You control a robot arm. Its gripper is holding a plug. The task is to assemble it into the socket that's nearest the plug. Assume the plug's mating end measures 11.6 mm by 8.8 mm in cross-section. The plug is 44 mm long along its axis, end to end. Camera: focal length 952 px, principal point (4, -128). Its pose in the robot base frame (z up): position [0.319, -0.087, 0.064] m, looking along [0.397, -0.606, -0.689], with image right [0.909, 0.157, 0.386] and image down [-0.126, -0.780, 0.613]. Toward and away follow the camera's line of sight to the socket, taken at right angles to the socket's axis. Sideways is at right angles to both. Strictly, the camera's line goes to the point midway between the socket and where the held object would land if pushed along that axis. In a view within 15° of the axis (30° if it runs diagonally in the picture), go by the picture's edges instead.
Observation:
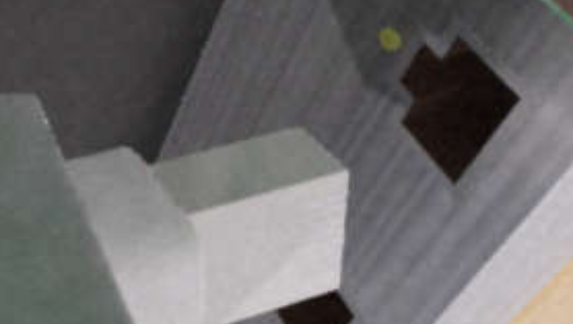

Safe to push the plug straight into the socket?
No. Swing the plug's rear end 6° nearer to the camera, pivoting on its leading end. Twist it 22° clockwise, as seen from its rear end. Shift the plug 3.8 mm toward the top of the picture and 5.5 mm nearer to the camera. Then push it straight in.
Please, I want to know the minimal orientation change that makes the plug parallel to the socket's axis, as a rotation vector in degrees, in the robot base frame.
[0, 4, -5]
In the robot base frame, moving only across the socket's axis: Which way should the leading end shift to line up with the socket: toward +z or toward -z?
-z
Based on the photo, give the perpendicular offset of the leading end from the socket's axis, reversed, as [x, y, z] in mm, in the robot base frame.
[0.0, 6.6, -1.2]
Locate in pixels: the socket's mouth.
(456, 111)
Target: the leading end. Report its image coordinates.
(320, 205)
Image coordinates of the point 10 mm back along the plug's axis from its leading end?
(217, 235)
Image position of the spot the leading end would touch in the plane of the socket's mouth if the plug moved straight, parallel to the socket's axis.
(433, 166)
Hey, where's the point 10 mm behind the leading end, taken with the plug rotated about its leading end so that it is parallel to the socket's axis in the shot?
(224, 238)
